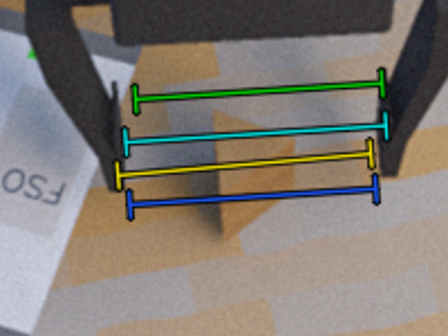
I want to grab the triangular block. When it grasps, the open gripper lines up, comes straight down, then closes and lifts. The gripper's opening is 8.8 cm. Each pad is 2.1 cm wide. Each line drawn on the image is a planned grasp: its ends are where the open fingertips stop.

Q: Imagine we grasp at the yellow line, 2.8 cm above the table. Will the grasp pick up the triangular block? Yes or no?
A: Yes
